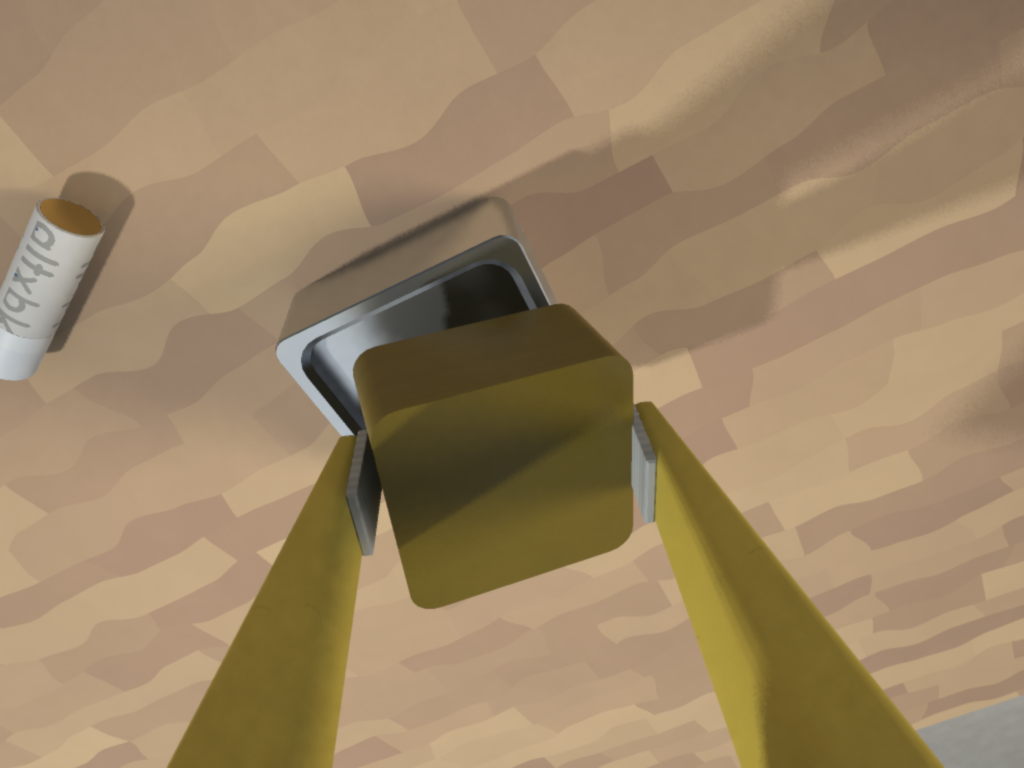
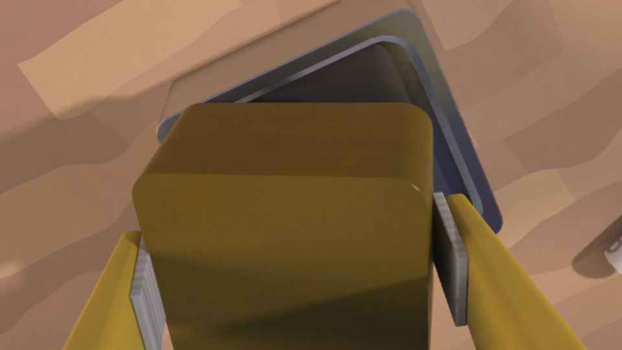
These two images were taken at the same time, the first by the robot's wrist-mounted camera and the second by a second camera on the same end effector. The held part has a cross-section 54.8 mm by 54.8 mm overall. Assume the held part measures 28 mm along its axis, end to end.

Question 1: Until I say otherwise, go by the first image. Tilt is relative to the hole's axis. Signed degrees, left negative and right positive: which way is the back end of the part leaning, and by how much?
+13°
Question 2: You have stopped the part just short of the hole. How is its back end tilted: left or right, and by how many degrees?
Right, 13°
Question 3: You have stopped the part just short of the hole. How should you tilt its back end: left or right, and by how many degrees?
Left, 13°
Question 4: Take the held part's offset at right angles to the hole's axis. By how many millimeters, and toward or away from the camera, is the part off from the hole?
0.8 mm away from the camera.
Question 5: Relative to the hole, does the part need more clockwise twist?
No.
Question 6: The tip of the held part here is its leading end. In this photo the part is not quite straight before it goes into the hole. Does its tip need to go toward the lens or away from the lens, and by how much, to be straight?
Toward the lens, 5°
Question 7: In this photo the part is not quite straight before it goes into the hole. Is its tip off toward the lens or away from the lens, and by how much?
Away from the lens, 5°
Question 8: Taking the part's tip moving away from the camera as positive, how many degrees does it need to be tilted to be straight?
-5°
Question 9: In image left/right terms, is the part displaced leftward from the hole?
No
